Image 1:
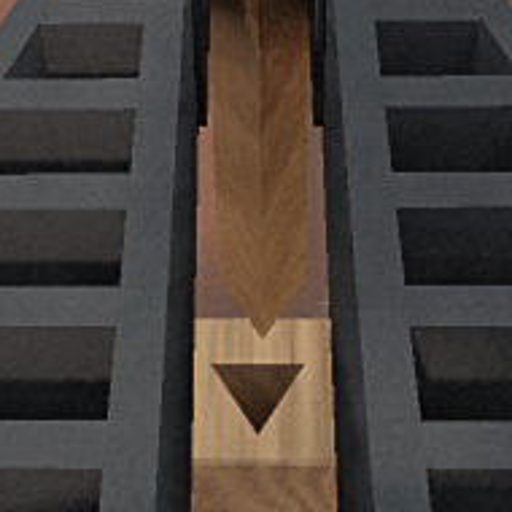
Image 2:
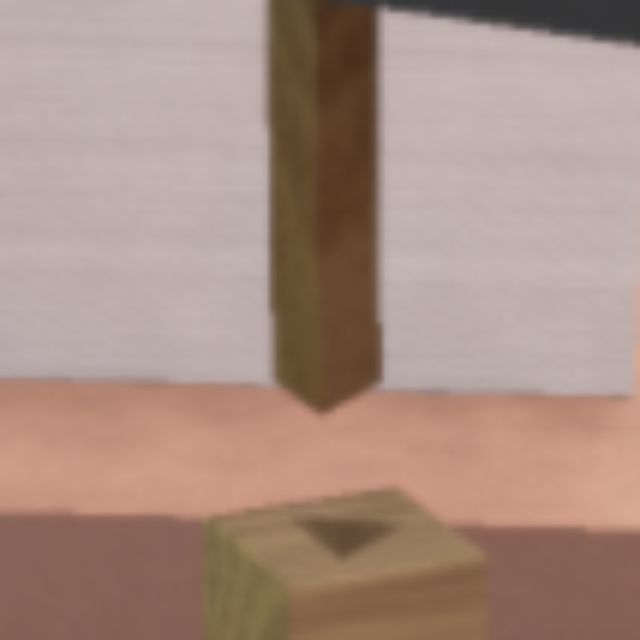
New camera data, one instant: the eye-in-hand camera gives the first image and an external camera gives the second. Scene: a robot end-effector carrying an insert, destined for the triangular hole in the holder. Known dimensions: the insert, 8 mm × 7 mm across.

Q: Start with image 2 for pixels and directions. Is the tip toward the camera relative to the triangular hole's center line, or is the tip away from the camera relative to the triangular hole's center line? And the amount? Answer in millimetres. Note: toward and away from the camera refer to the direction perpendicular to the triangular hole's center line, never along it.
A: 0.3 mm toward
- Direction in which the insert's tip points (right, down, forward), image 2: [-0.04, 0.89, 0.46]
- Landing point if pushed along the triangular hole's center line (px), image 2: (322, 534)
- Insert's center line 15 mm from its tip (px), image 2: (322, 199)
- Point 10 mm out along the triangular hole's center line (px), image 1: (256, 321)
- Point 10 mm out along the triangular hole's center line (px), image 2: (348, 406)
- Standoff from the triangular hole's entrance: 10.8 mm
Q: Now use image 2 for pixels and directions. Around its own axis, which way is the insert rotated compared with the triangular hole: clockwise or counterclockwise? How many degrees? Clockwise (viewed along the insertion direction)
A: 0 deg
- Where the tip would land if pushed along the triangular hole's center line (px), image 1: (263, 371)
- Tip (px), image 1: (262, 300)
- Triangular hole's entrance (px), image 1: (257, 386)
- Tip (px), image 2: (324, 396)
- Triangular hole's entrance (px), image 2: (346, 533)
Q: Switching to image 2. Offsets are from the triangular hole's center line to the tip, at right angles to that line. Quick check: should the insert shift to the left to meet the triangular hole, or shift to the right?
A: It should shift to the right.
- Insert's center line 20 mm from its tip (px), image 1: (260, 143)
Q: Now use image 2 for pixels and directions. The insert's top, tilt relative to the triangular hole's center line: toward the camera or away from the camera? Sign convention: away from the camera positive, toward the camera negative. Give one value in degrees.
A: -1
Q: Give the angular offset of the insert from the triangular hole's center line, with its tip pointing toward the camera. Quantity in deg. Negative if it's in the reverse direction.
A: -1
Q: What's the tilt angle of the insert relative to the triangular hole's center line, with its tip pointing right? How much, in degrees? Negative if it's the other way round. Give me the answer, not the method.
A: 1
